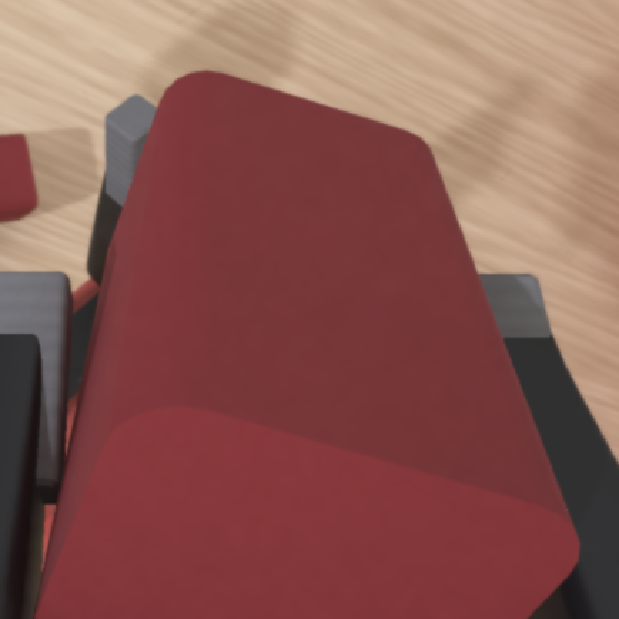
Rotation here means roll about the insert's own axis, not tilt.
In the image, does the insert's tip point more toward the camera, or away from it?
Away
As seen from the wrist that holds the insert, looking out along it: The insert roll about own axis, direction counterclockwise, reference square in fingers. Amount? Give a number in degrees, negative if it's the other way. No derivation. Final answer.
-17
